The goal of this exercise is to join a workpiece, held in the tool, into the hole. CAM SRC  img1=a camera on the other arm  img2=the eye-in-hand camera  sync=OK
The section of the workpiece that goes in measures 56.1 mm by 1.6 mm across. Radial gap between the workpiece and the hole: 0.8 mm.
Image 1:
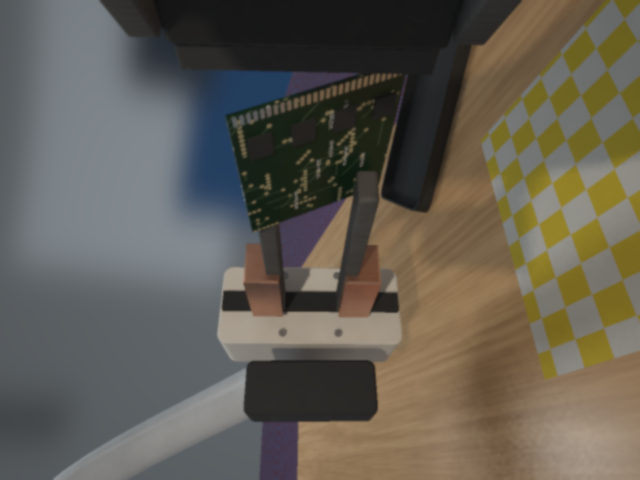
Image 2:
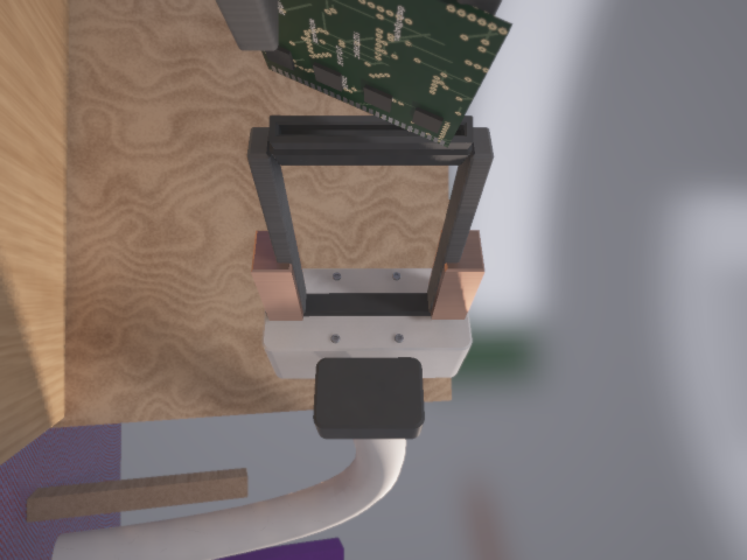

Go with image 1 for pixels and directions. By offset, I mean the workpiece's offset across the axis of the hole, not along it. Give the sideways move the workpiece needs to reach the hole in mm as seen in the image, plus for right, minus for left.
-3.8 mm
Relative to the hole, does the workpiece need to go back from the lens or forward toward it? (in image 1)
Forward toward the lens, 3.2 mm.
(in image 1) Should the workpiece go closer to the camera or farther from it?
Closer
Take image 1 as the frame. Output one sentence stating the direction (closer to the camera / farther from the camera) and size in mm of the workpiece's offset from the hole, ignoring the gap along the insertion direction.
The workpiece is 3.2 mm farther from the camera.
